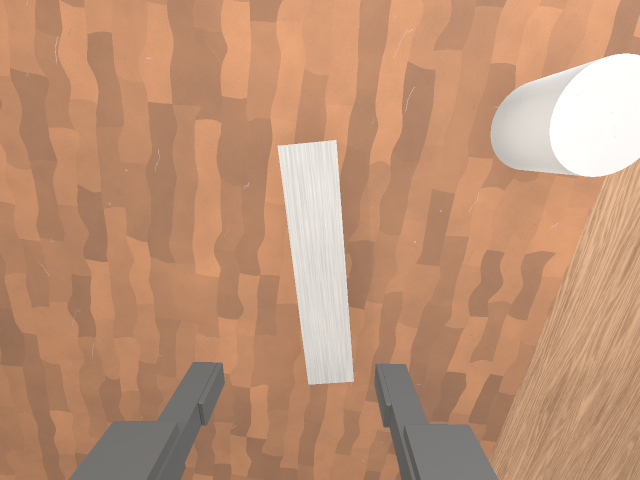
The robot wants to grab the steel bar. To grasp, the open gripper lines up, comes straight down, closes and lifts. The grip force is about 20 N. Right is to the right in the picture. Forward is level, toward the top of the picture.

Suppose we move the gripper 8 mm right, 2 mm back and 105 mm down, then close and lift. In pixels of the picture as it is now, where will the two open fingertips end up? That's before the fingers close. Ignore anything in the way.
(278, 277) and (362, 278)

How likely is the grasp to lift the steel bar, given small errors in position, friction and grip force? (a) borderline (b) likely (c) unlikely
a

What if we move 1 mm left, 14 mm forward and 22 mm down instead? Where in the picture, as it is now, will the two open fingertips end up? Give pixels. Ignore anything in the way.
(234, 316) and (367, 317)

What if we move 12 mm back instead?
(226, 393) and (373, 395)
